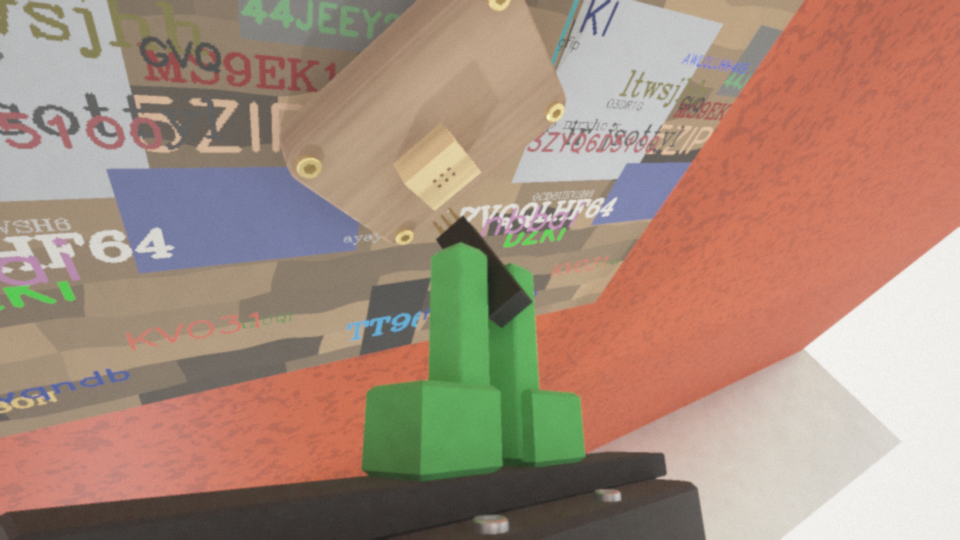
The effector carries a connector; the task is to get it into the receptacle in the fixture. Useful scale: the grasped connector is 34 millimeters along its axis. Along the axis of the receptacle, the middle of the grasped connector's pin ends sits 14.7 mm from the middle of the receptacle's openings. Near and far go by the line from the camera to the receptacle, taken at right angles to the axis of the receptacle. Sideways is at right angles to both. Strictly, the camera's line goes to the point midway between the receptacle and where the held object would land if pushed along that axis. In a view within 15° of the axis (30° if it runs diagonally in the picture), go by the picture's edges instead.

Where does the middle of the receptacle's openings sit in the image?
[444, 177]

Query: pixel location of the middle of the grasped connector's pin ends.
[444, 218]

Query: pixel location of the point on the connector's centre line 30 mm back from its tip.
[502, 297]

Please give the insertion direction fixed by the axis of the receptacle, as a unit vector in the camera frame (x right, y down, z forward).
[-0.44, -0.70, 0.56]

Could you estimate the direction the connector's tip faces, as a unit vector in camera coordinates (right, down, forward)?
[-0.45, -0.62, 0.64]

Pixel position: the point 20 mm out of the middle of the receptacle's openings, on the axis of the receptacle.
[475, 225]

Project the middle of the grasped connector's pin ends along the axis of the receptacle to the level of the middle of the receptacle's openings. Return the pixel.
[423, 183]

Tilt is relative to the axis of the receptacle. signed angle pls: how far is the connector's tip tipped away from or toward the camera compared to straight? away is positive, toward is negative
+5.8°

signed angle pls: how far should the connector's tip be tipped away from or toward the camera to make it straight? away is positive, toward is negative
-5.8°

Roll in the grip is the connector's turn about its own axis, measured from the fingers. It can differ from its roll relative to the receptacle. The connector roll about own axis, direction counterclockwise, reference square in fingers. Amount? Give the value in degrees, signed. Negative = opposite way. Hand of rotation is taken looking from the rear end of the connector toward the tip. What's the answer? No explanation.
-16.1

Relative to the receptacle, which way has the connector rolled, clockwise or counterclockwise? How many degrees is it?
Clockwise, 0.7 degrees

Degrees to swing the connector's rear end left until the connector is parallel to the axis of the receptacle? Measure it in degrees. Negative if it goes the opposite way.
3.1

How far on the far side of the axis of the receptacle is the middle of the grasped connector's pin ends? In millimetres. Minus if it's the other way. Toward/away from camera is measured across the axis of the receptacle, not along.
-2.4

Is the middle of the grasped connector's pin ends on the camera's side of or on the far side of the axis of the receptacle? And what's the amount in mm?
Camera's side, 2.4 mm
